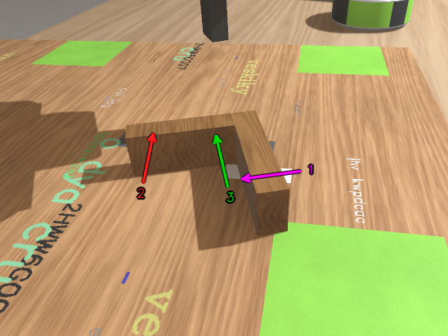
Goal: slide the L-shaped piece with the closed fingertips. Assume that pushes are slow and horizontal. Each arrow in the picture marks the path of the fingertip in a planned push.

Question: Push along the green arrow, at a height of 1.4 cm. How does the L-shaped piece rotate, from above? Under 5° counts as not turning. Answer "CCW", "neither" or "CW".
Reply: neither

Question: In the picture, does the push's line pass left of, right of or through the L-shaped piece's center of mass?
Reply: Through it

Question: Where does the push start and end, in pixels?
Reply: From (227, 186) to (216, 136)
